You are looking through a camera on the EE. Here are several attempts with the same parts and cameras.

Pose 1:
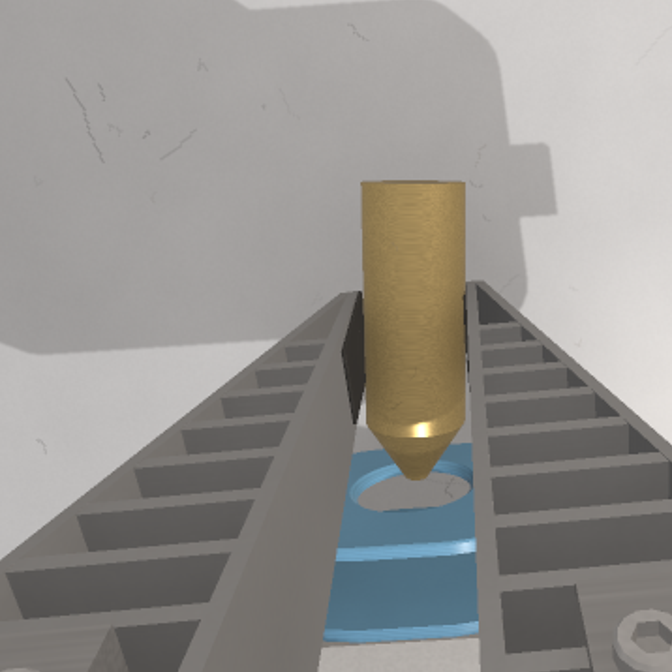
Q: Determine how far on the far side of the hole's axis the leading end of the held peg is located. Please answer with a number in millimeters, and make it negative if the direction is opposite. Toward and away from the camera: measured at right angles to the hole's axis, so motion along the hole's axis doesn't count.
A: 2.4
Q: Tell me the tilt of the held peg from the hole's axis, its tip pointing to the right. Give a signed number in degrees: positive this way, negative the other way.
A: -4.5
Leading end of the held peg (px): [416, 476]
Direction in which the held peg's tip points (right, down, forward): [-0.01, 0.99, 0.17]

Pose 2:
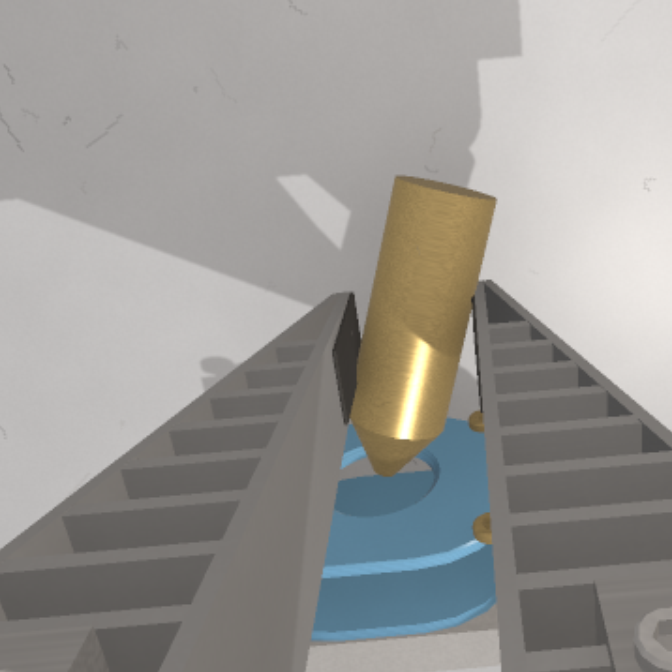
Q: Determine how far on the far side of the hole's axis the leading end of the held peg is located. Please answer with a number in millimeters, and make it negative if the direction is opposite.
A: -1.3
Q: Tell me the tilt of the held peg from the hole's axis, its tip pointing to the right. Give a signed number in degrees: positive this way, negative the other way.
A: -19.2
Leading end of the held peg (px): [384, 471]
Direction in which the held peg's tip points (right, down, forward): [-0.22, 0.95, 0.20]

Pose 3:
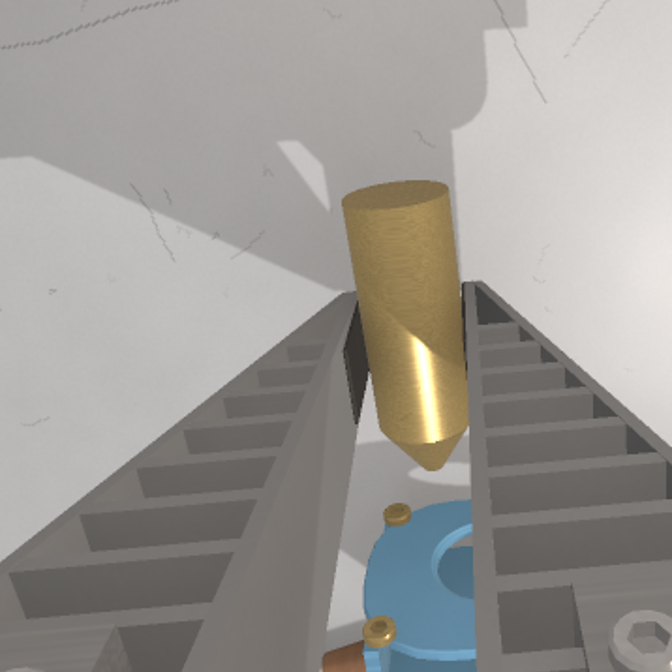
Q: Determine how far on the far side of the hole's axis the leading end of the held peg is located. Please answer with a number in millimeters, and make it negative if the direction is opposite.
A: -0.8
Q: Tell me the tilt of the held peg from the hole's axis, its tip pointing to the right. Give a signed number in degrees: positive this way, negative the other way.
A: 0.9
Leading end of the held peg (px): [433, 465]
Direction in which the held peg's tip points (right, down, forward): [0.09, 0.92, 0.37]

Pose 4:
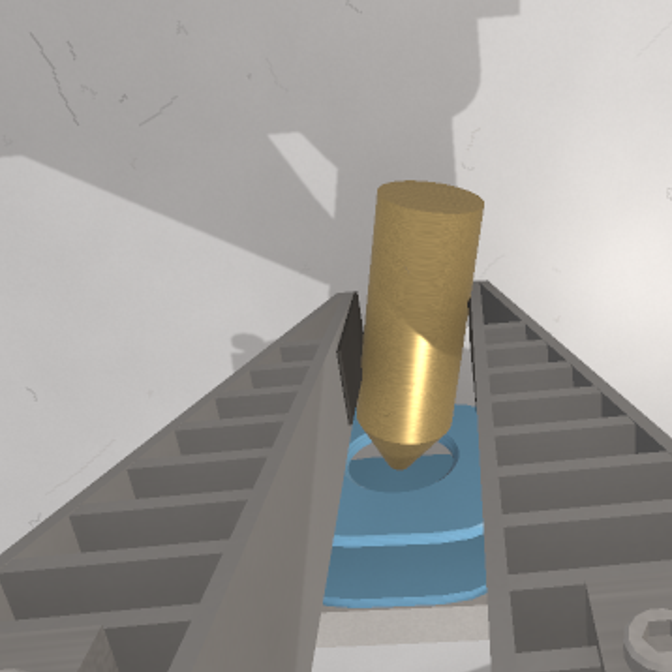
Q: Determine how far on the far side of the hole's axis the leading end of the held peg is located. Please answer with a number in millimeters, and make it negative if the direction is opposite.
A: -3.6
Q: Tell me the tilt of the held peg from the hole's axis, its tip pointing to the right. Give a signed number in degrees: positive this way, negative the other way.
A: -9.0
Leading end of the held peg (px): [398, 463]
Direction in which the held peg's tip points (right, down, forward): [-0.14, 0.91, 0.38]

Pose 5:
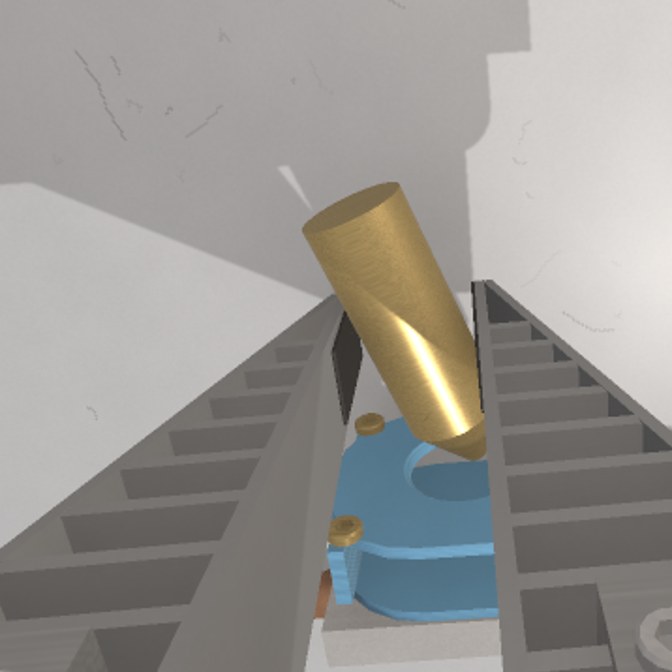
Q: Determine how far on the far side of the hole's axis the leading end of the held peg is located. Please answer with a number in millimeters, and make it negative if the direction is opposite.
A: 1.5
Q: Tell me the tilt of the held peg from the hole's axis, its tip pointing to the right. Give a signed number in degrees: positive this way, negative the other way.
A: 18.4
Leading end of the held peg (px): [477, 453]
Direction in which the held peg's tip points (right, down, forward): [0.39, 0.84, 0.37]
